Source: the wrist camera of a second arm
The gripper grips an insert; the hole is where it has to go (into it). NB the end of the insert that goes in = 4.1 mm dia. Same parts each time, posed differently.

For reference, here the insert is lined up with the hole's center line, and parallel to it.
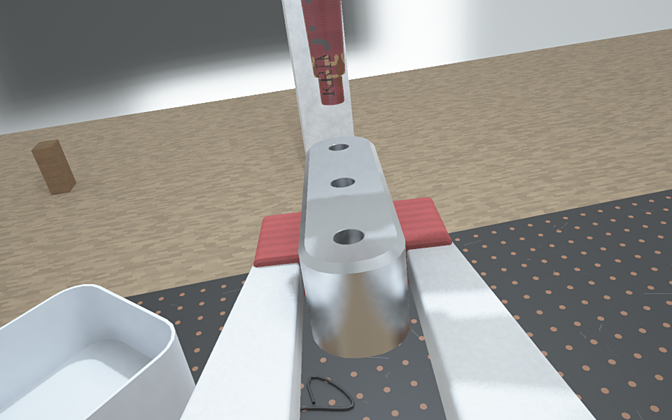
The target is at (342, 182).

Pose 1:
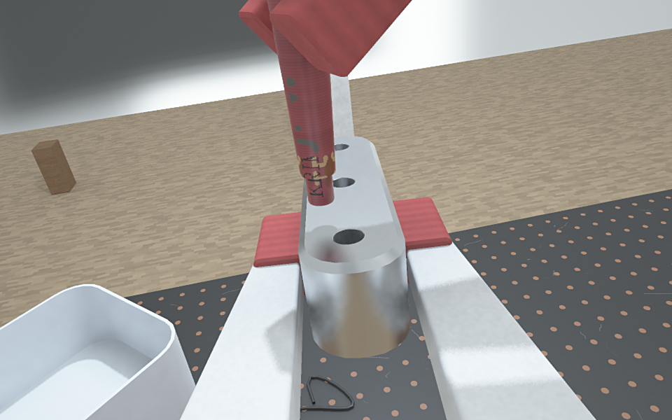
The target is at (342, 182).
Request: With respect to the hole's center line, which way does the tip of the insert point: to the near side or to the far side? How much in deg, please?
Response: far side, 2°
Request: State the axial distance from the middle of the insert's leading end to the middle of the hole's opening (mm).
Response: 4 mm

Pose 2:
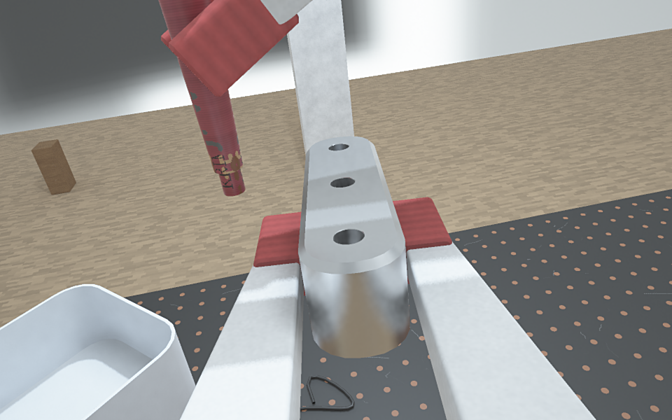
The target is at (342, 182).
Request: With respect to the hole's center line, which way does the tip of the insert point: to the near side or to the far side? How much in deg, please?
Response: 0°
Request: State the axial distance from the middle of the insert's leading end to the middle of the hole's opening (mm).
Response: 1 mm

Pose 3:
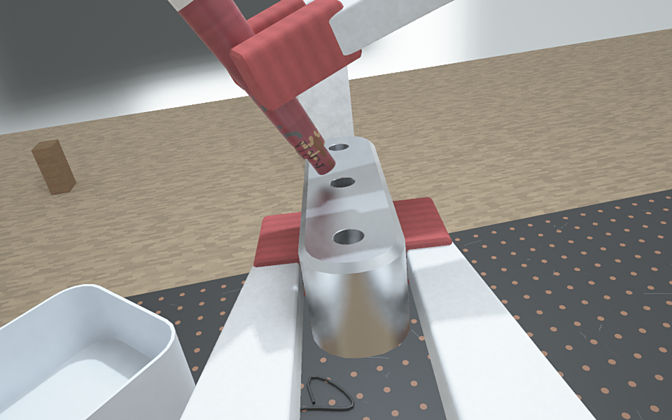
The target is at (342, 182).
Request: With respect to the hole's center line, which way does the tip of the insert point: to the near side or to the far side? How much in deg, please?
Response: far side, 8°
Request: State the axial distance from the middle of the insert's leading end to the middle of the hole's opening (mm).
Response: 2 mm
